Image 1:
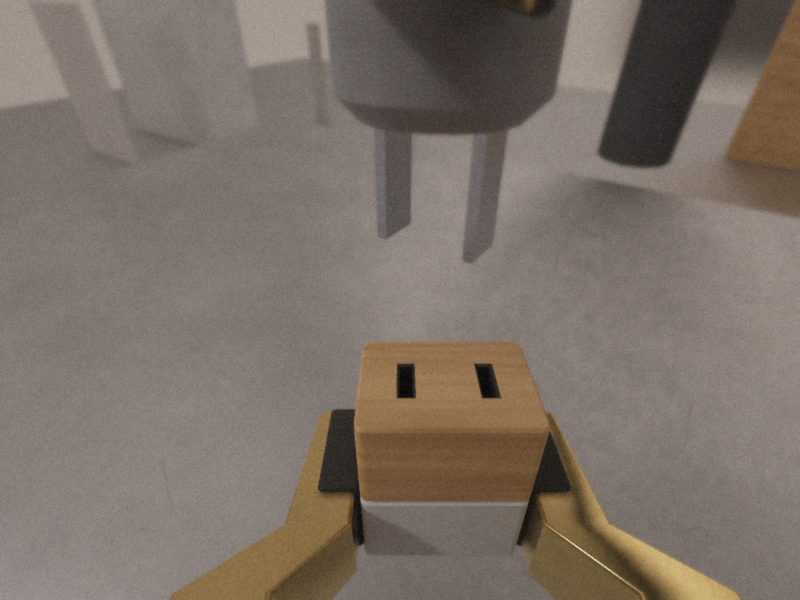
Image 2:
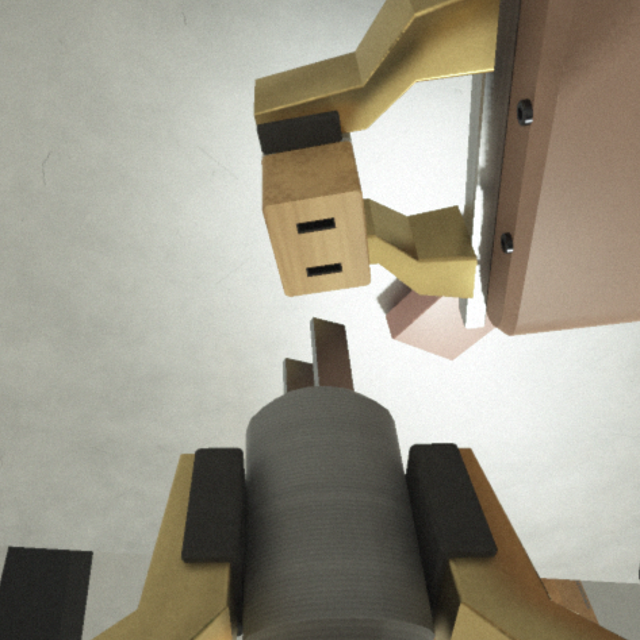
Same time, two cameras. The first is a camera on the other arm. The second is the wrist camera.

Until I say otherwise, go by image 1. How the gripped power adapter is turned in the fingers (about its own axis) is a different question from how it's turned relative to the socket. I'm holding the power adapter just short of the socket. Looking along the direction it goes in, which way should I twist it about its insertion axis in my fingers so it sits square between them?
Counterclockwise
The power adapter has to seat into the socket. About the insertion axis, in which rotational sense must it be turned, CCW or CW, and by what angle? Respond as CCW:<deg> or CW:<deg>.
CCW:33
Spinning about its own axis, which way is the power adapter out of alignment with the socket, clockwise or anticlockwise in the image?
It's out clockwise.
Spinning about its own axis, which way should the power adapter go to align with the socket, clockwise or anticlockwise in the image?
It should go anticlockwise.
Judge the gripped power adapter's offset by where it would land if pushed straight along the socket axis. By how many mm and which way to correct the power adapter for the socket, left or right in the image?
3 mm right
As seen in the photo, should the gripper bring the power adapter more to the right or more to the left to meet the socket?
It should bring it more to the right.
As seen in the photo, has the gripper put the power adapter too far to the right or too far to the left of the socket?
It has put it too far to the left.
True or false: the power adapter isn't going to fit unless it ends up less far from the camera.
True
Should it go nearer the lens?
Yes
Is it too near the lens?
No
